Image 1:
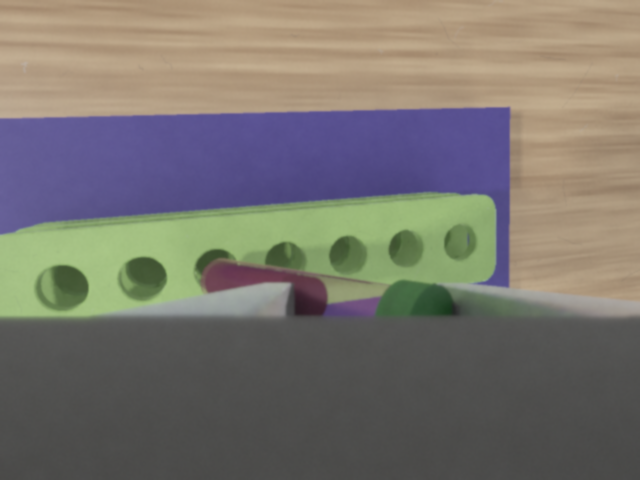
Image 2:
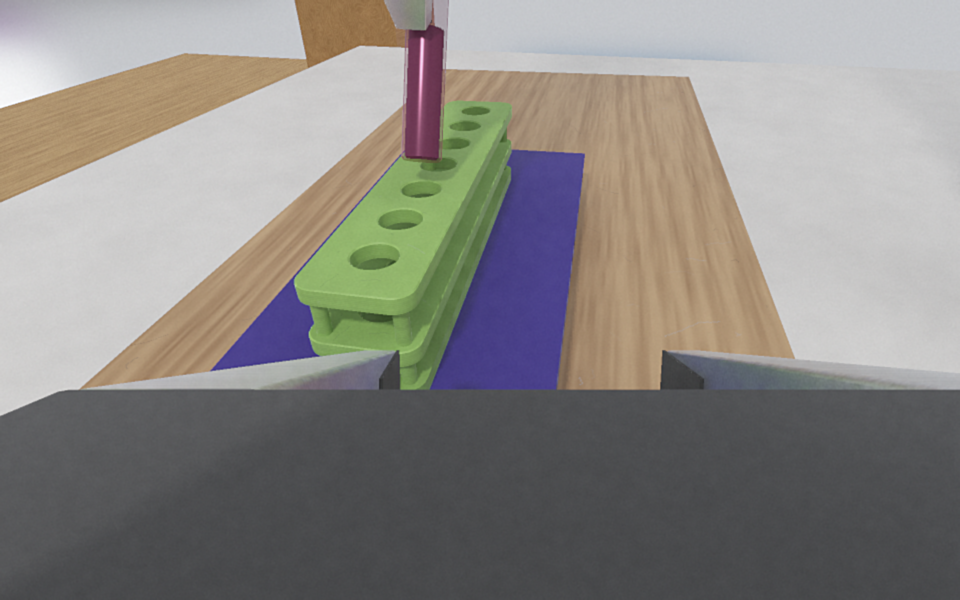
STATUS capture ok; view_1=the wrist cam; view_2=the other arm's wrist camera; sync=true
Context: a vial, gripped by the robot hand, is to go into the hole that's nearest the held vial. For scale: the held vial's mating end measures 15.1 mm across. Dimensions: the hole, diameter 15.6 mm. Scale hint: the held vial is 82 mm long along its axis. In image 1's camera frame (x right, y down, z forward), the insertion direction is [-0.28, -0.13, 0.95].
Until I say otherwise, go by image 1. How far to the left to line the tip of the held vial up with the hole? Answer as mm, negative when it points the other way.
-0.1
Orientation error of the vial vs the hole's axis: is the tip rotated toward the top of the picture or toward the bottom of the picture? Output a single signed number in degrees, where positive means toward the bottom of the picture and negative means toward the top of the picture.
3
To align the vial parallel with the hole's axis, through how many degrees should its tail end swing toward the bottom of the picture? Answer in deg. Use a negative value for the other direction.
3
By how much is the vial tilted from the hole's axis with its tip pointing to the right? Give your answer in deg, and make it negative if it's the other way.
-27
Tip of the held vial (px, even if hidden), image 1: [219, 280]
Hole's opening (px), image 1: [217, 270]
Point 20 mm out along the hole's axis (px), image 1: [221, 282]
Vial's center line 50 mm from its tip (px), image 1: [322, 303]
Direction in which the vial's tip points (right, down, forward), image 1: [-0.69, -0.05, 0.73]
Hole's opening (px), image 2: [421, 188]
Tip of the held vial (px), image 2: [421, 160]
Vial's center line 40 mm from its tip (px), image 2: [425, 46]
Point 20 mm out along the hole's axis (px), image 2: [416, 137]
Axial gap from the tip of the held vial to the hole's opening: 11.2 mm
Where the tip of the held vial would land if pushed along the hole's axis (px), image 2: [424, 188]
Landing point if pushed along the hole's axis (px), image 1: [217, 273]
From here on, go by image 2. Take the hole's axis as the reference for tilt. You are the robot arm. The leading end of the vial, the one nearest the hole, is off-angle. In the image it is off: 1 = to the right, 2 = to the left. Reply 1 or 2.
2
